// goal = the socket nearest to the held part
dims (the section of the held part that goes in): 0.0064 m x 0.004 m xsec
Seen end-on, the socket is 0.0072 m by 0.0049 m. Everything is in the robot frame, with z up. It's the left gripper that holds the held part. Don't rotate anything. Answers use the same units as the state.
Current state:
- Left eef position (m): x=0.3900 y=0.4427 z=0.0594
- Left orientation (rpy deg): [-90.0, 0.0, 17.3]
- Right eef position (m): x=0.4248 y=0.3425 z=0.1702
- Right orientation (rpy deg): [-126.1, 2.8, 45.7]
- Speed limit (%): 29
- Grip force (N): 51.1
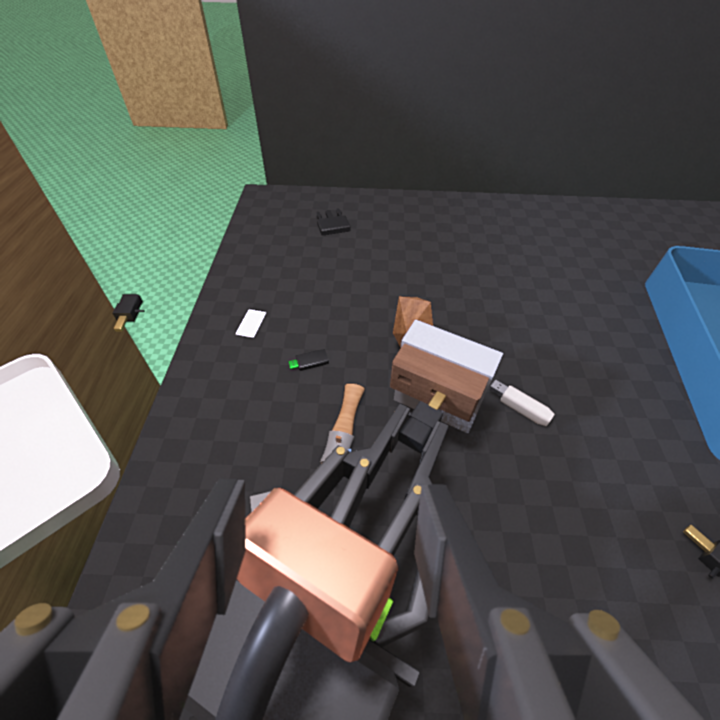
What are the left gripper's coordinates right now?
x=0.3900 y=0.4427 z=0.0594
